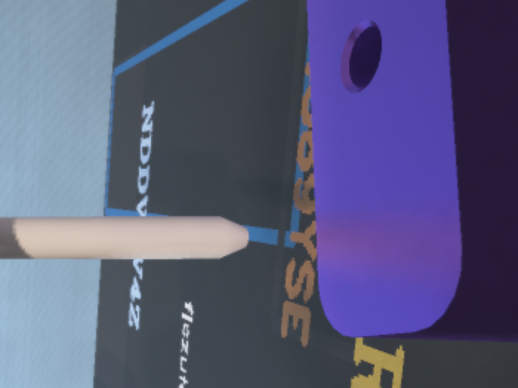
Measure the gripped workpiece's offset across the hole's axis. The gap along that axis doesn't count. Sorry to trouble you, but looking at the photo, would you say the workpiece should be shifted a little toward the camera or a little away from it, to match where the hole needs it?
toward

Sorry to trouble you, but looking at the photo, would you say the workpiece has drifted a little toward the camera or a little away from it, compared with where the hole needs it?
away

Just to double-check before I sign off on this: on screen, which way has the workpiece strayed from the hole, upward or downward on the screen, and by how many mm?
Downward, 20.3 mm

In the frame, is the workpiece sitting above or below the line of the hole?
Below

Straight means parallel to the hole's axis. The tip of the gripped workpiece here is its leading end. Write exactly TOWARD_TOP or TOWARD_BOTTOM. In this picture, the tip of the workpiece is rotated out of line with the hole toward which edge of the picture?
TOWARD_TOP
